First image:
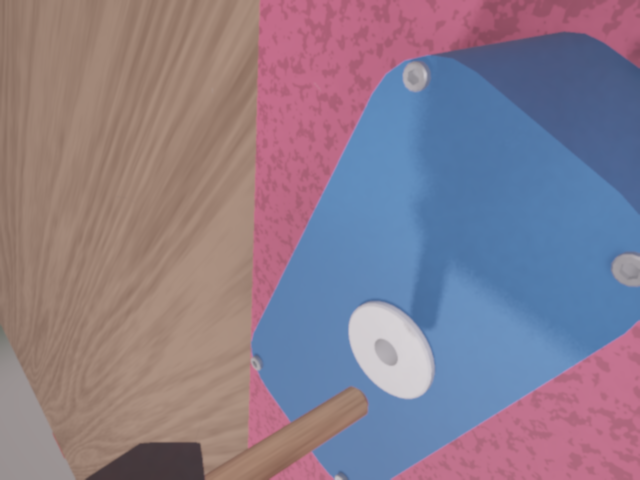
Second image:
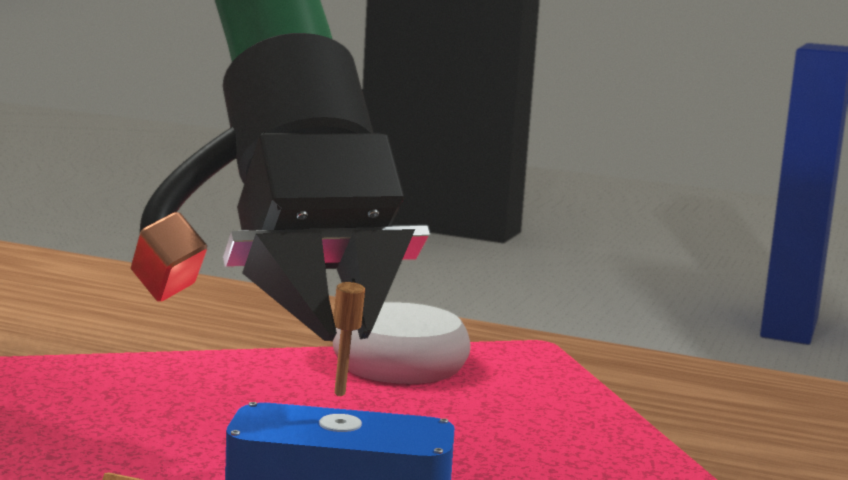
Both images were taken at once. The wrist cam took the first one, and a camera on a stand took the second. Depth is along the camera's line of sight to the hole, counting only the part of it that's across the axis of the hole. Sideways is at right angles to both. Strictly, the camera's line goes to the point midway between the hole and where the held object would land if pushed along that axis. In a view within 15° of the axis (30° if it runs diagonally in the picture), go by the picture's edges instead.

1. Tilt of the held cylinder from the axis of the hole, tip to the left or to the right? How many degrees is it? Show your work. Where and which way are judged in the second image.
Tip at [339, 394]
50 mm back along its center line: [350, 293]
If it were straight, that would be at [344, 289]
The difference has a component of 5.7 px to the right
At about 2.24 px/mm, that's 5.7 / 2.24 = 2.5 mm
Its tail end leans asin(2.5 / 50) = 3° that way, so its tip points to the left
Answer: left, 3°
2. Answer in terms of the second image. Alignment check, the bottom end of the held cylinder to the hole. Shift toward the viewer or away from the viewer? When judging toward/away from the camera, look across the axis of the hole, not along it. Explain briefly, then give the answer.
The second image: tip at [339, 394], hole at [340, 421]
The first image: tip at [361, 398], hole at [385, 352]
Let g be the gap along the axis, d the offset away from the second image's camera, and s the offset to the right in the second image
s ≈ -1.0 mm
In the second image it looks 12.0 mm out along the axis: 0.93 g + 0.37 d = 12.0
In the first image it looks 3.6 mm across the axis (down is positive): 0.97 d + 0.23 s = 3.6
Solving: g = 11.3 mm, d = 3.9 mm
Answer: toward
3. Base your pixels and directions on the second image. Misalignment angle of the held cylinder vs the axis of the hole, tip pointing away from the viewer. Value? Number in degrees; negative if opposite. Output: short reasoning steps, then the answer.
If it were straight, the held cylinder would be seen about 70° from end-on
It's seen about 64° from end-on
Its tail end leans 70 - 64 = 6° toward the viewer, so its tip points away from the viewer
Answer: 6
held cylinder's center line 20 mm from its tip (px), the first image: [258, 463]
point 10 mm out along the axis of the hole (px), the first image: [349, 379]
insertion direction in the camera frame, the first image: [0.71, -0.33, 0.62]
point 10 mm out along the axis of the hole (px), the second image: [341, 400]
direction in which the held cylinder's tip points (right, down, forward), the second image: [-0.11, 0.94, 0.32]
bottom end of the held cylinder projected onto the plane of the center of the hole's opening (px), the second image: [338, 418]
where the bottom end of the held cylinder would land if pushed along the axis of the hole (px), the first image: [403, 365]
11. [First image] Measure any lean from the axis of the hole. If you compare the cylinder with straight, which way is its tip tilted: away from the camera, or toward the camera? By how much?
Toward the camera, 4 degrees
